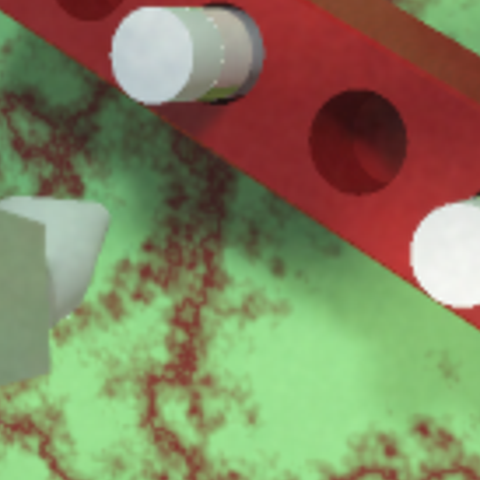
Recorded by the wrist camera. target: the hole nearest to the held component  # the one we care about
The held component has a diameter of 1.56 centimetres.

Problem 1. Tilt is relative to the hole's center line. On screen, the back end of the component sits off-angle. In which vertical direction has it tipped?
Down
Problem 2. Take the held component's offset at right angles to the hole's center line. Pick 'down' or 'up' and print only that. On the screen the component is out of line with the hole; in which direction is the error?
down
